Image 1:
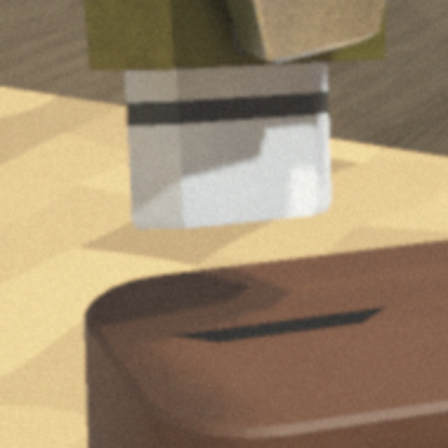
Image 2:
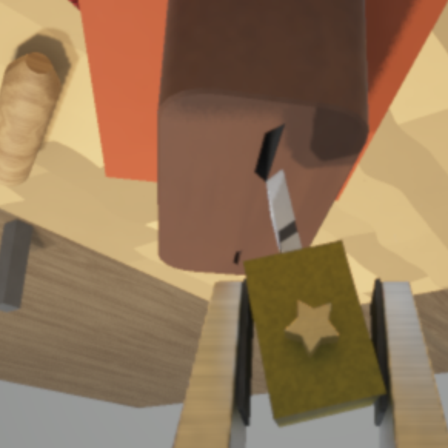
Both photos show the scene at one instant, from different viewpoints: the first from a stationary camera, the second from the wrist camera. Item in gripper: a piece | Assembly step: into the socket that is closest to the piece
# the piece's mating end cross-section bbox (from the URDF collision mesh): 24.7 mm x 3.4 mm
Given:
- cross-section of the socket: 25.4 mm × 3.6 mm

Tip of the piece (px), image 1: (243, 220)
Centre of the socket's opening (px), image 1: (285, 326)
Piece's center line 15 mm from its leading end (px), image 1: (237, 78)
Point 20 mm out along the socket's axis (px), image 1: (286, 149)
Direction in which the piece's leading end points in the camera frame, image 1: [0.04, 1.00, 0.07]
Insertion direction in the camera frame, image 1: [-0.01, 0.95, 0.31]
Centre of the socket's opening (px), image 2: (267, 154)
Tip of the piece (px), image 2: (276, 195)
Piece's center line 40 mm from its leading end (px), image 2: (320, 384)
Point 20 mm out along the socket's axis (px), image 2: (265, 238)
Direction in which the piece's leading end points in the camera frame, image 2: [-0.23, -0.94, 0.24]
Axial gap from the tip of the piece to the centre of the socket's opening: 12 mm
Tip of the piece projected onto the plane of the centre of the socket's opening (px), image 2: (277, 145)
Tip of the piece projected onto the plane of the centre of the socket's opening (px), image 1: (243, 326)

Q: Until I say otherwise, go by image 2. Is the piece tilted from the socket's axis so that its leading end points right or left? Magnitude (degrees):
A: Left, 13°

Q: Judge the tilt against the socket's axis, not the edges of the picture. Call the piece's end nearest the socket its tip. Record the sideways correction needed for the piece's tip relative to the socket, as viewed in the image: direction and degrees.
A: Right, 13°

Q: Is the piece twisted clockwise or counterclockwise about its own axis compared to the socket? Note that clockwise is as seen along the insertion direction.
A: Counterclockwise

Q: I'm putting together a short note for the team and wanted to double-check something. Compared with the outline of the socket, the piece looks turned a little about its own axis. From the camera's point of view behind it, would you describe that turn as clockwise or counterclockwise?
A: Counterclockwise

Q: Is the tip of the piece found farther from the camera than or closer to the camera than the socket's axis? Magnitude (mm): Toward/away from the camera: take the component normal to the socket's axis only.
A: Closer, 4 mm

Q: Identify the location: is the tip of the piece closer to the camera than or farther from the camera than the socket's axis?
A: Closer

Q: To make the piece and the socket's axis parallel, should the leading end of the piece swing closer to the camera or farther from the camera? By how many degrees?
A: Farther, 4°

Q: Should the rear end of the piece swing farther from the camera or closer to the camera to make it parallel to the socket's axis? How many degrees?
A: Closer, 4°
